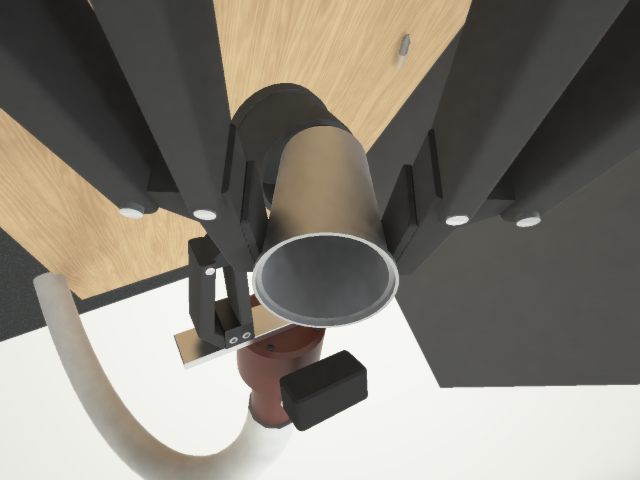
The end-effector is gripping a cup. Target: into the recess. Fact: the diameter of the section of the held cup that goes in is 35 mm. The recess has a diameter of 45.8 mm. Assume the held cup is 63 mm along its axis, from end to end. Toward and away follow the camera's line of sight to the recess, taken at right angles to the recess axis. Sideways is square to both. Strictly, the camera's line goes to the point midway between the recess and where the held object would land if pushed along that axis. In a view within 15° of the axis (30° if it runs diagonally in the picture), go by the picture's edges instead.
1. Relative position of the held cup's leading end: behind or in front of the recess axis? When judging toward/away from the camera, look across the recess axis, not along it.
In front
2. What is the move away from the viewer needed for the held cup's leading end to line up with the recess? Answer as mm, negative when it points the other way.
11
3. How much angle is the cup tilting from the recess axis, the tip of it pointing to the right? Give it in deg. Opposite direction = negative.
22
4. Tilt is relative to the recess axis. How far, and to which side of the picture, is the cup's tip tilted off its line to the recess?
22° to the right
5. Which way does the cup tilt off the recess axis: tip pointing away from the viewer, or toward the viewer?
Away
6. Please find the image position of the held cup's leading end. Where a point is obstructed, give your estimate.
x=323, y=166
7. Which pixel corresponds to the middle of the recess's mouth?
x=309, y=172
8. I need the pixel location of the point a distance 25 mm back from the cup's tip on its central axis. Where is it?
x=324, y=204
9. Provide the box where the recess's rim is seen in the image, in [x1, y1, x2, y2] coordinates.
[263, 125, 352, 212]
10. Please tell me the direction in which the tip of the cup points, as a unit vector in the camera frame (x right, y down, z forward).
[0.00, -0.69, 0.73]
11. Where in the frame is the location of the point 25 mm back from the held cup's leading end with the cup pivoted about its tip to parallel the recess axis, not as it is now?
x=357, y=202
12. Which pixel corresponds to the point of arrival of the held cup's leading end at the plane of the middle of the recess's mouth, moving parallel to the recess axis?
x=307, y=149
